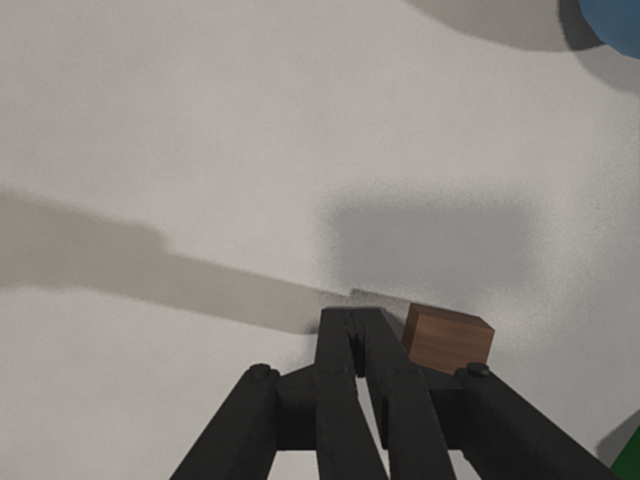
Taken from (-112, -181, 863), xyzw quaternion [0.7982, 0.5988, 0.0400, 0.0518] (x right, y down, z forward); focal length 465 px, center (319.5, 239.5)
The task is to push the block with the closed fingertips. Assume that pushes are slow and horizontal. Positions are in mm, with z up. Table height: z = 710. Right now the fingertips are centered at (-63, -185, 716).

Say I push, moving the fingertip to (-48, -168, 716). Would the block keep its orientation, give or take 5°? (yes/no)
no

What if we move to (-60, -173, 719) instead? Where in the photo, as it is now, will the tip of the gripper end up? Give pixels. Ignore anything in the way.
(389, 329)

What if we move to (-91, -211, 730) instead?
(242, 277)
